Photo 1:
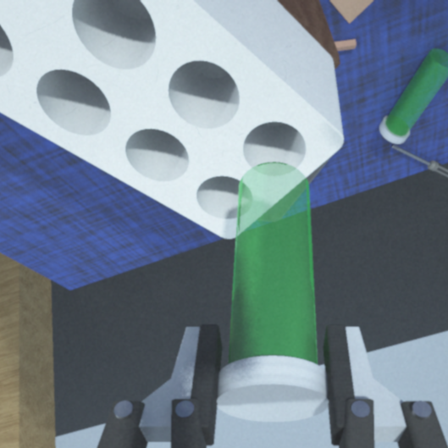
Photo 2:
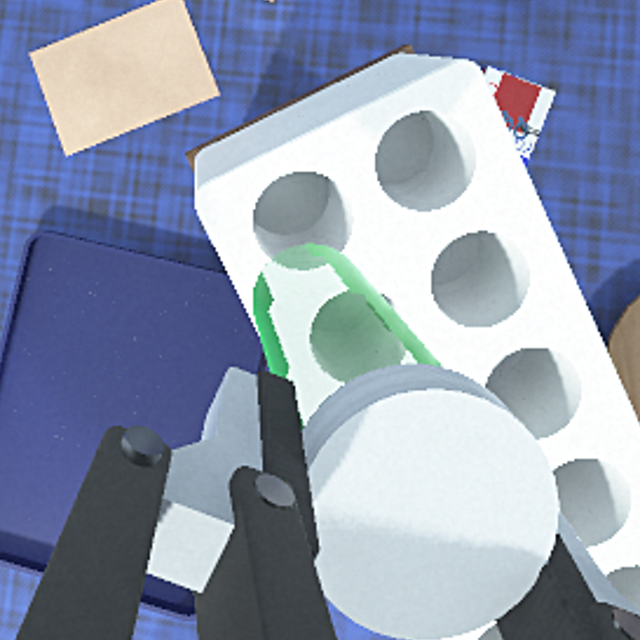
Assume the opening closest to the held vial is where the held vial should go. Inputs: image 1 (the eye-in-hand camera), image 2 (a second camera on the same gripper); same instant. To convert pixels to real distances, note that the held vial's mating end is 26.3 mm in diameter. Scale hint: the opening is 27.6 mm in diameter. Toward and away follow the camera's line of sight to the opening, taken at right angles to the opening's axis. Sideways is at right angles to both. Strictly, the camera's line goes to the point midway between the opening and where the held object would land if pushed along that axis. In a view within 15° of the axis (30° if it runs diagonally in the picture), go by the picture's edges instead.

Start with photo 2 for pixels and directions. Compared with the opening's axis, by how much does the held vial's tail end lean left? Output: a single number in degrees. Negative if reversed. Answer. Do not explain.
-2
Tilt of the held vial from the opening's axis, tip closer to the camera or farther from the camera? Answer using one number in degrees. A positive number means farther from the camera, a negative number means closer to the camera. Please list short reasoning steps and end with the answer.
If it were straight, the held vial would be seen about 21° from end-on
It's seen about 20° from end-on
Its tail end leans 21 - 20 = 1° closer to the camera, so its tip points farther from the camera
Answer: 1
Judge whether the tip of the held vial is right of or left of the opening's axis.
Left
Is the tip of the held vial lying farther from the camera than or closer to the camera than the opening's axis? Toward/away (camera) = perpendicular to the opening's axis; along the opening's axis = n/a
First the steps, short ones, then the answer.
Photo 2: tip at (308, 299), opening at (302, 221)
Photo 1: tip at (273, 188), opening at (274, 150)
Let g be the gap along the axis, d the offset away from photo 2's camera, and s the offset to the right in photo 2
s ≈ -7.5 mm
In photo 2 it looks 15.9 mm out along the axis: 0.27 g + 0.96 d + 0.06 s = 15.9
In photo 1 it looks 13.3 mm out along the axis: 0.6 g - 0.52 d + 0.6 s = 13.3
Solving: g = 35.7 mm, d = 7.0 mm
Answer: Farther
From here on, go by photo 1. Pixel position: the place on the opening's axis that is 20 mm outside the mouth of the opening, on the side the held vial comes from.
(274, 181)
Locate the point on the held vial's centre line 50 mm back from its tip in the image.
(273, 301)
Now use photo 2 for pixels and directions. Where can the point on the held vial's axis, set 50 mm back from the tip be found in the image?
(360, 393)
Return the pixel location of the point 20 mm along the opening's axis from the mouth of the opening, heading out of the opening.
(314, 240)
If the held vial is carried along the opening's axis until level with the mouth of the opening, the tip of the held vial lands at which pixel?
(289, 255)
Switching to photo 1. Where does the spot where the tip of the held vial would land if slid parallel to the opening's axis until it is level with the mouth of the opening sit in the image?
(273, 129)
